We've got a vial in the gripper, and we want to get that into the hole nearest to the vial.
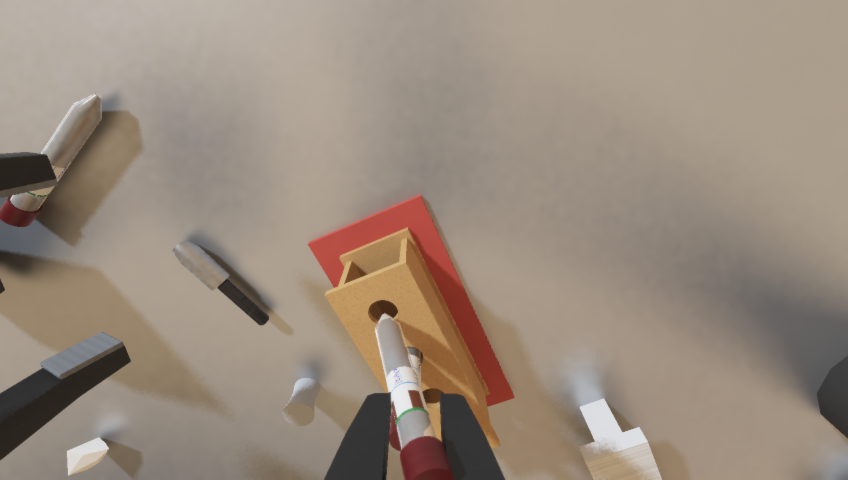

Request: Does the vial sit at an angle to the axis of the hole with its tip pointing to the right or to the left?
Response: left

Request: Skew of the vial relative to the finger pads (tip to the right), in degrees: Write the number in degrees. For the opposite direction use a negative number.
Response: -13

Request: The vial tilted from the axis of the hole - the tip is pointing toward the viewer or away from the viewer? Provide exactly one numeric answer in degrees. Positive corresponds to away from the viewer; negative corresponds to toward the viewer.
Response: 2

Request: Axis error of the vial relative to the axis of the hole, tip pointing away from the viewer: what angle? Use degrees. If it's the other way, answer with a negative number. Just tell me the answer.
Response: 2

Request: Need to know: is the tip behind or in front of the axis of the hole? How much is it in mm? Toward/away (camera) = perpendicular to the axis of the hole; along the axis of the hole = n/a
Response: behind, 0.4 mm

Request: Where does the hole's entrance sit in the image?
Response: [383, 312]

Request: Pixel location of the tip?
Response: [384, 316]

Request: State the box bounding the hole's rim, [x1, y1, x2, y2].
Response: [368, 300, 398, 325]

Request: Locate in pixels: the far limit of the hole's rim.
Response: [381, 325]

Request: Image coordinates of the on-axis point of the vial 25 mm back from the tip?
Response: [395, 354]

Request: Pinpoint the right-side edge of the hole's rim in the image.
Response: [398, 314]

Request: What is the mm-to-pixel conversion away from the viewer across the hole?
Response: 2.0

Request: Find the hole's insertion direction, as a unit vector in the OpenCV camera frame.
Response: [-0.01, -0.40, 0.91]

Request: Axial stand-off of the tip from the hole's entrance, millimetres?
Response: 1.7 mm

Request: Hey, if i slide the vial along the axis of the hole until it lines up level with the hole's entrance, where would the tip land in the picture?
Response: [384, 313]
